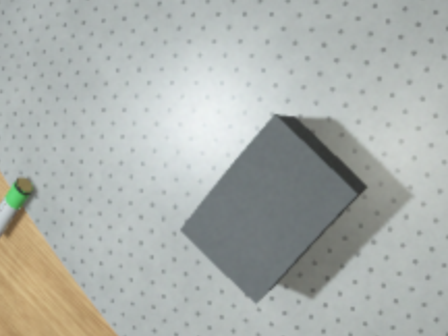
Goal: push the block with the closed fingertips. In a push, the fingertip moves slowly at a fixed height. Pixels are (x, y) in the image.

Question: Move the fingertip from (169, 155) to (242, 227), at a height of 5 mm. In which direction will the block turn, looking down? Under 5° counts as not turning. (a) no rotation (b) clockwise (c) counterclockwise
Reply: c
